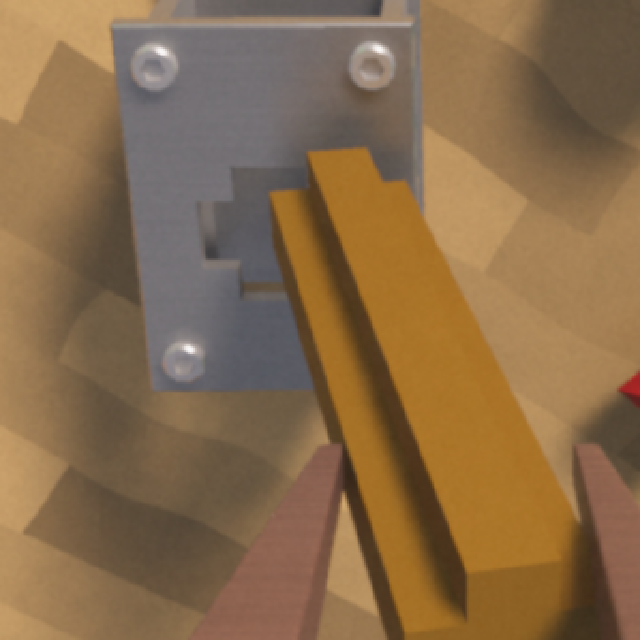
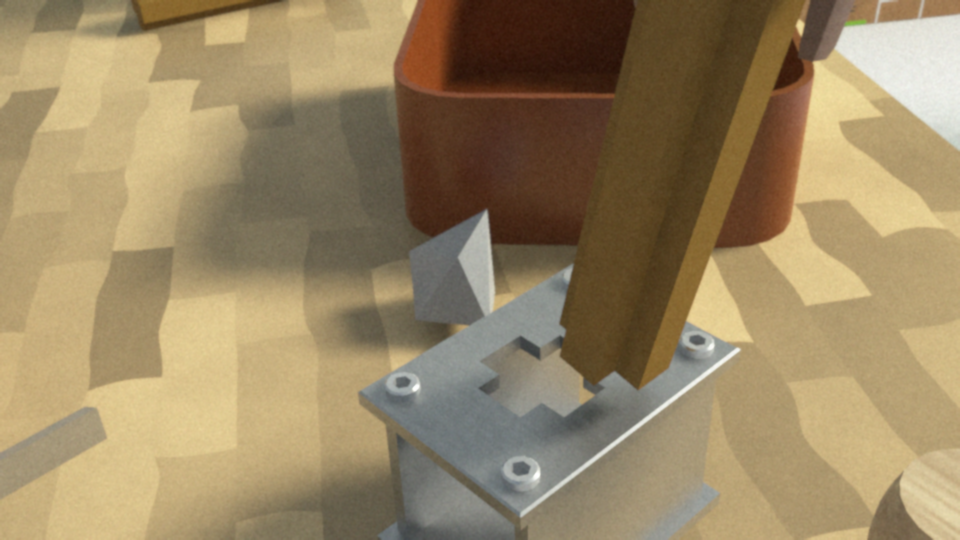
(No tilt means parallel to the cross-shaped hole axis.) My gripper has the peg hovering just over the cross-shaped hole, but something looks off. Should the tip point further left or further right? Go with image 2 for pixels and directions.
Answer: Further right.

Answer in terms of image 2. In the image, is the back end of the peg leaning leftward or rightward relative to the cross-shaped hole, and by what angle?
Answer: Rightward, 9.2°

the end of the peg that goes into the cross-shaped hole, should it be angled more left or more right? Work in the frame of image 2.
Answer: right

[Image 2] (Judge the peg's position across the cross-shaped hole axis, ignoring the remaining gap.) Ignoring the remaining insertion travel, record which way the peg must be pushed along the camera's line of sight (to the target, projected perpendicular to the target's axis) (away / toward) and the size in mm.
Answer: Away, 1.6 mm

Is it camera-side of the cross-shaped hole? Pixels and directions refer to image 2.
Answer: Yes.

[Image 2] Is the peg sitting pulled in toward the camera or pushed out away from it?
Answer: Pulled in toward the camera, 1.6 mm.

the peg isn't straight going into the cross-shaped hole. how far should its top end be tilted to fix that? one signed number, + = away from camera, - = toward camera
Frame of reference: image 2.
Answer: +9.2°

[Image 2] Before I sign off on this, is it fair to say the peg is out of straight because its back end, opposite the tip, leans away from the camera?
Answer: No

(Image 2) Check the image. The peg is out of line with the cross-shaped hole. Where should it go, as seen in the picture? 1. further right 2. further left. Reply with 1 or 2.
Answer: 2
